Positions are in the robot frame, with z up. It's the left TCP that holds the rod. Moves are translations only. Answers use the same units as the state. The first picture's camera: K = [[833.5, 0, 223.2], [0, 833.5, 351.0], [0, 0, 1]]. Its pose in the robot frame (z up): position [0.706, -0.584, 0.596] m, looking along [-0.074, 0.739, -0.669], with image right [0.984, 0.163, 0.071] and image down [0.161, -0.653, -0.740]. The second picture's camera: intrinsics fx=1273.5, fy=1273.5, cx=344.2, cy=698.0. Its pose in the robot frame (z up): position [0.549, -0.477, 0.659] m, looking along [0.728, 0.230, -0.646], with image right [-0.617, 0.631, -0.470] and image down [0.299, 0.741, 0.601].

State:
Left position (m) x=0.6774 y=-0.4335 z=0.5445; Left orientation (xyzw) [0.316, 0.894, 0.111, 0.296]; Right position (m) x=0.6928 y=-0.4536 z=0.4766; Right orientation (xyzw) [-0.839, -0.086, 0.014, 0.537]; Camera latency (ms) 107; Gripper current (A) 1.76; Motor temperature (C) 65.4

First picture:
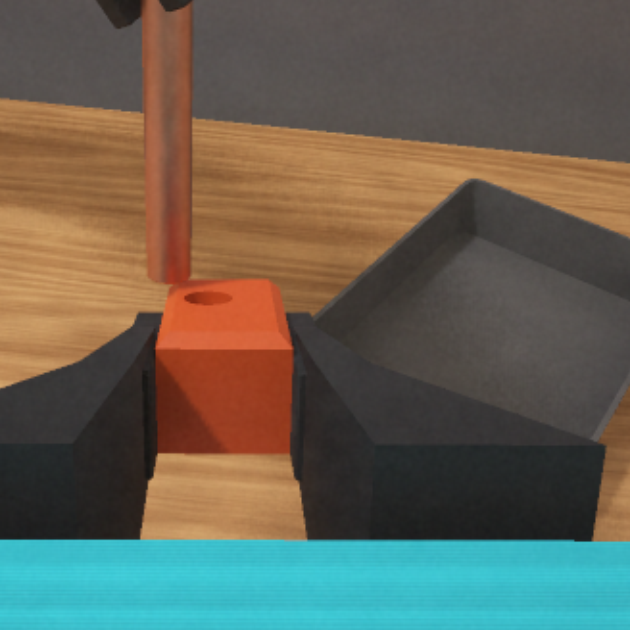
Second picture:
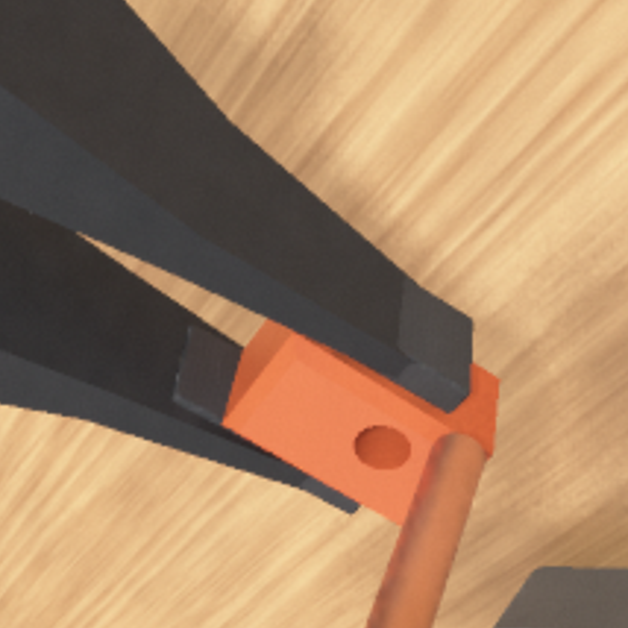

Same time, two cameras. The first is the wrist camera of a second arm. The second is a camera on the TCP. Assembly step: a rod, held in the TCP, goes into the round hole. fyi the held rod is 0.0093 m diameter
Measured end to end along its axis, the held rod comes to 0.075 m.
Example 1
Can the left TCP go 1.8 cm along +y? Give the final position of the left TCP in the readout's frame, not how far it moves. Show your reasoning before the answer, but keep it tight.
Now at x=0.6774 y=-0.4335 z=0.5445
Move by x=0.0000 y=0.0180 z=0.0000
x: 0.6774 + 0.0000 = 0.6774
y: -0.4335 + 0.0180 = -0.4155
z: 0.5445 + 0.0000 = 0.5445
Final answer: x=0.6774 y=-0.4155 z=0.5445
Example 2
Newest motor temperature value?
65.4 C
